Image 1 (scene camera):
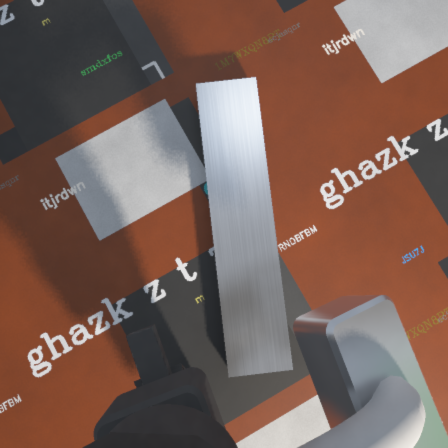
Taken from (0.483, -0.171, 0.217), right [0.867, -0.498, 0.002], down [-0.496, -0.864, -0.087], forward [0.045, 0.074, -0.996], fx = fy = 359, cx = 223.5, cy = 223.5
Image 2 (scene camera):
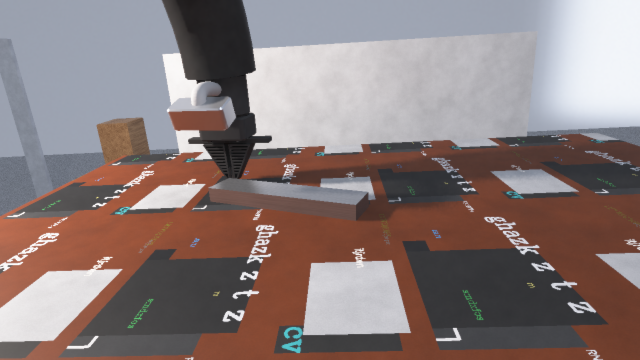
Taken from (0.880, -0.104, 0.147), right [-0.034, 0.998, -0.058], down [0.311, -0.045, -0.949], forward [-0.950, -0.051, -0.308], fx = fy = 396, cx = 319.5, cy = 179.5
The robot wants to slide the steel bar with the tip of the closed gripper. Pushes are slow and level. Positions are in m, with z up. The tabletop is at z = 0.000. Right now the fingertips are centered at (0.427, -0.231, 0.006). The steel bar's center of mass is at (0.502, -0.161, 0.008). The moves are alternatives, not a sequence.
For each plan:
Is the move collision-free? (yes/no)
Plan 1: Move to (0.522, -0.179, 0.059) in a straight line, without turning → yes
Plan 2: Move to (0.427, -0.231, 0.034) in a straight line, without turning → yes
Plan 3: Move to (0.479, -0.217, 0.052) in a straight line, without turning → yes
